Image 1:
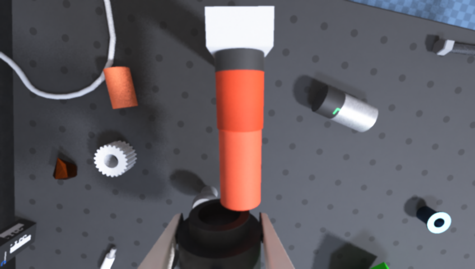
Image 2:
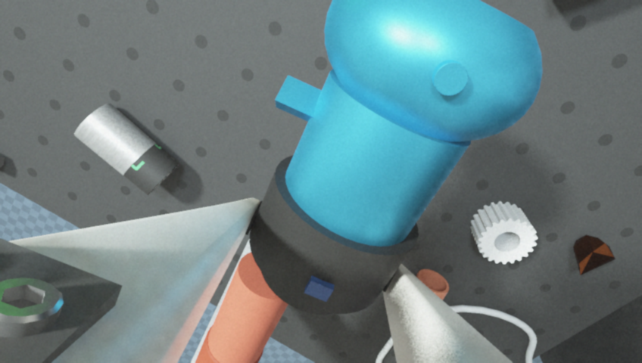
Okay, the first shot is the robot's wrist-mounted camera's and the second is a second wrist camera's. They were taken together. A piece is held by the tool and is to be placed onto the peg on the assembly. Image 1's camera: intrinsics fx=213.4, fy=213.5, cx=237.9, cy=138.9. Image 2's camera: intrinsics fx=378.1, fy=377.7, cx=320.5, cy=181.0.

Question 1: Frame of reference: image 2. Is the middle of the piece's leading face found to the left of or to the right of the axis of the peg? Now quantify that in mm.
11.2 mm right

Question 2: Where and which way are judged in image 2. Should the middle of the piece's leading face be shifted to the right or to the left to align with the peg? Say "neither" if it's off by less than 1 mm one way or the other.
Left

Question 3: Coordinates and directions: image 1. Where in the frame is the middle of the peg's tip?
(240, 199)

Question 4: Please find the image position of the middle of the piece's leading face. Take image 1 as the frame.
(219, 212)

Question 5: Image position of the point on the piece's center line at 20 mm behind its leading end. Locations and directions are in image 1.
(220, 245)

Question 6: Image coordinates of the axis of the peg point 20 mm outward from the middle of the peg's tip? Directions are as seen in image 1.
(240, 233)

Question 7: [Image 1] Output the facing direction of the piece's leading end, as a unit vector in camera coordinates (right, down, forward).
[-0.01, -0.98, -0.21]

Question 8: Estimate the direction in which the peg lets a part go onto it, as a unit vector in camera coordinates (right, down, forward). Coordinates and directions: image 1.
[-0.01, -0.98, -0.21]

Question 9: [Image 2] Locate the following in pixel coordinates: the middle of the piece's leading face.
(307, 272)

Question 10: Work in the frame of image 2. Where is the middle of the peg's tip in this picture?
(268, 273)

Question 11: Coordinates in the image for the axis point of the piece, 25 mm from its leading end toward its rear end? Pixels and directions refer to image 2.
(338, 215)

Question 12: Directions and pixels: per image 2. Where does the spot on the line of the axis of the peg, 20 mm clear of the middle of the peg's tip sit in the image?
(289, 229)

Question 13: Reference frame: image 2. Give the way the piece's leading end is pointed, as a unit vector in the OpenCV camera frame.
[-0.39, 0.79, 0.47]

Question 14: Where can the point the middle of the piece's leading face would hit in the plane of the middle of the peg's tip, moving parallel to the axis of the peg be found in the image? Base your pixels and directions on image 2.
(299, 287)

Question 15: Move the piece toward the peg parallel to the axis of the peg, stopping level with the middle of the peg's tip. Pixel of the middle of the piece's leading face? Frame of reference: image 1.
(219, 200)

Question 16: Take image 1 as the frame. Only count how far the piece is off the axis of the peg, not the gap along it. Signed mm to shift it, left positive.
-11.3 mm

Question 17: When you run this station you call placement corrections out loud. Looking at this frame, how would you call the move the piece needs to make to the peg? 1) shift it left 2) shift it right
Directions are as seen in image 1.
2
